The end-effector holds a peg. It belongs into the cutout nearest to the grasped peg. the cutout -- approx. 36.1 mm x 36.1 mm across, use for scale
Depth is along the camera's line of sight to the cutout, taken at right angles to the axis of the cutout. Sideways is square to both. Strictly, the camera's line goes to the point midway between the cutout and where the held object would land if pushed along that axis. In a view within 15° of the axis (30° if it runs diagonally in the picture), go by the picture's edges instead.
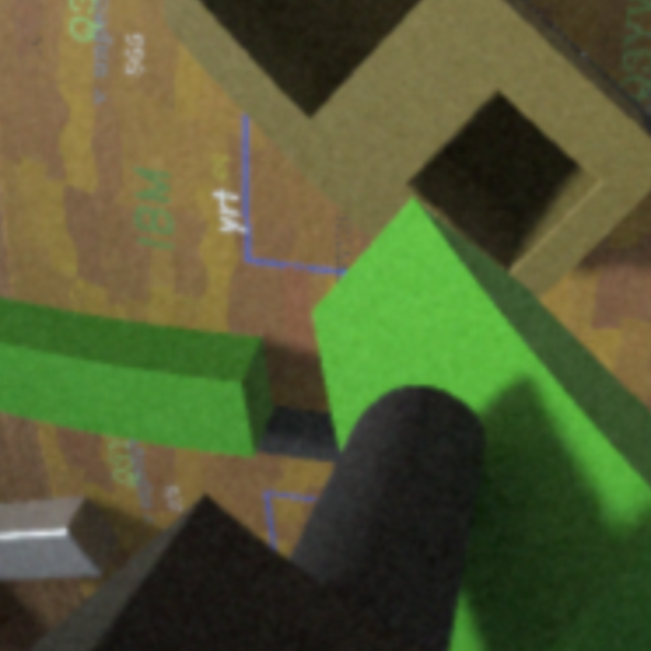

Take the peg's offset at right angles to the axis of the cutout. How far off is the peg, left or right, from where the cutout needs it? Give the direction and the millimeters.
7 mm left

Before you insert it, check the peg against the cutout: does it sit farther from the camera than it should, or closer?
Farther

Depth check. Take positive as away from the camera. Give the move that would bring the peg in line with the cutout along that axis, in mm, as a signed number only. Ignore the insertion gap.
-20

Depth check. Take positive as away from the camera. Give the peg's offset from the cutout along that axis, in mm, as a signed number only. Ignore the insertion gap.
+20

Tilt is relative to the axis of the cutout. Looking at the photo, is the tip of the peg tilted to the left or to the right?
To the left.

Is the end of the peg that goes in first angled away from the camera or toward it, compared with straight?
away

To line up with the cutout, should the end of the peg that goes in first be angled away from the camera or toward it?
toward

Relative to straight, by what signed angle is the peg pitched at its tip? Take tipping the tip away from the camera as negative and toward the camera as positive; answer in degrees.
-9°
